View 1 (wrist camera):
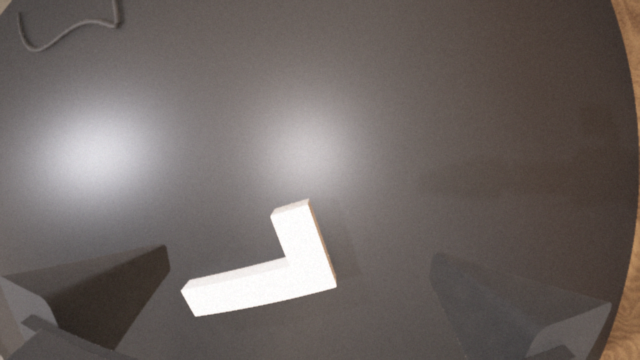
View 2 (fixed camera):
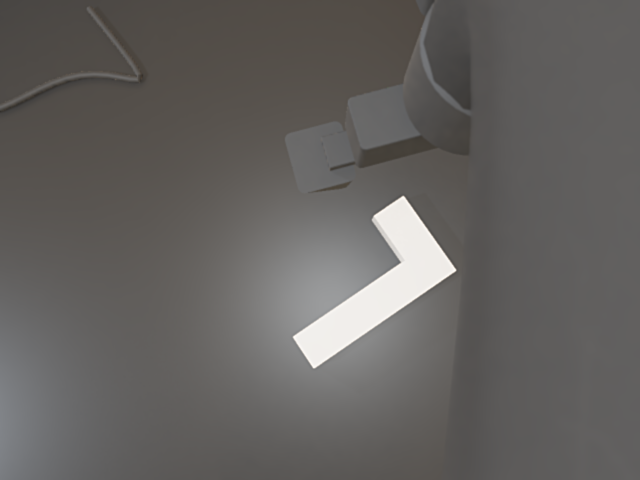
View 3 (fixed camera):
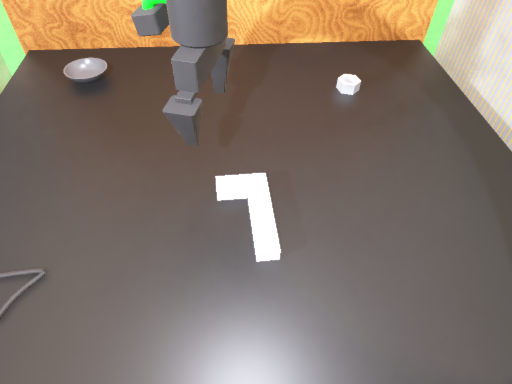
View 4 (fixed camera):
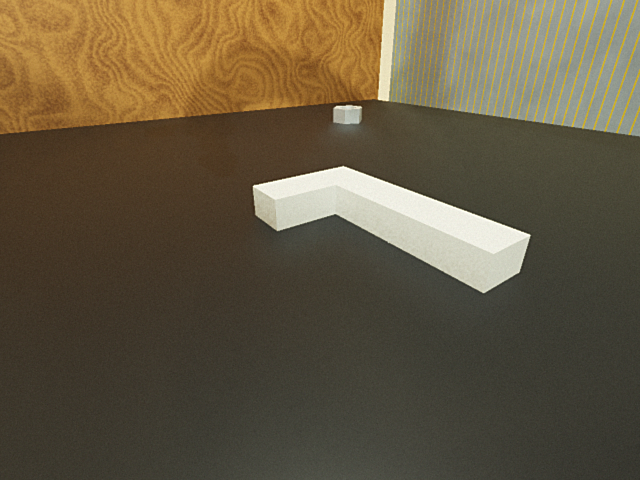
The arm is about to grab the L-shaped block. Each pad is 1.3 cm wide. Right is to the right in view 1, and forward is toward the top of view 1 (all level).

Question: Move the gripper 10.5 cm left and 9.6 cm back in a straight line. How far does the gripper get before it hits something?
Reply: All the way
